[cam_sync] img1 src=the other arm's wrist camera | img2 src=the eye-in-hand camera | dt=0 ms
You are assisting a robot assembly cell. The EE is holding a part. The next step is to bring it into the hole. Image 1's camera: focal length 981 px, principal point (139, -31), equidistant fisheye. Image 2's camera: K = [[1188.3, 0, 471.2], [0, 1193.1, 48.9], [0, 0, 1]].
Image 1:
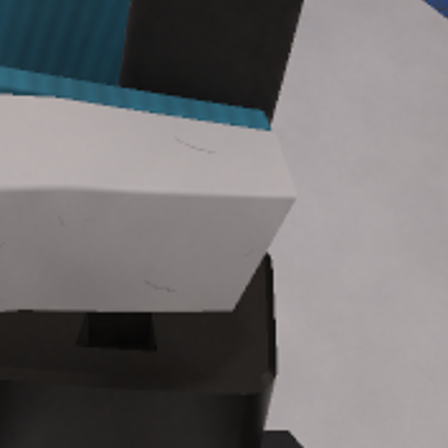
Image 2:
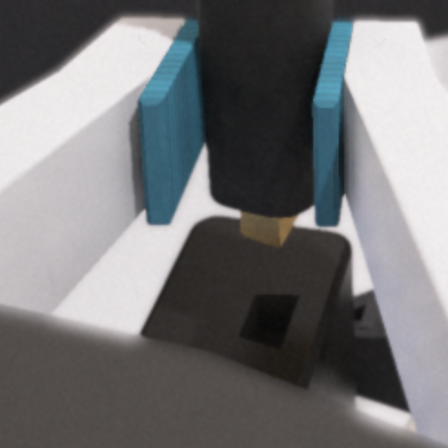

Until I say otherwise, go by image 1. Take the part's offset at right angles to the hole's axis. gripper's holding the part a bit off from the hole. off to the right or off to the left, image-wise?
to the right
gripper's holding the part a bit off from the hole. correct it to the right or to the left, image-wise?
to the left
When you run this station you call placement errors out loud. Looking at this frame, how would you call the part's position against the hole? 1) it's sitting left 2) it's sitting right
2
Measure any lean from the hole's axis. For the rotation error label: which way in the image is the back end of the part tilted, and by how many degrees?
Right, 6°
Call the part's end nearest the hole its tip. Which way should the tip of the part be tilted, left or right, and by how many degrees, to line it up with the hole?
Right, 6 degrees
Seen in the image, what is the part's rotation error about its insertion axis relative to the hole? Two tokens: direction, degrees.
clockwise 5
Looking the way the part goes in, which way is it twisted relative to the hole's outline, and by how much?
Clockwise, 5°
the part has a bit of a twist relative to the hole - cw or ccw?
cw
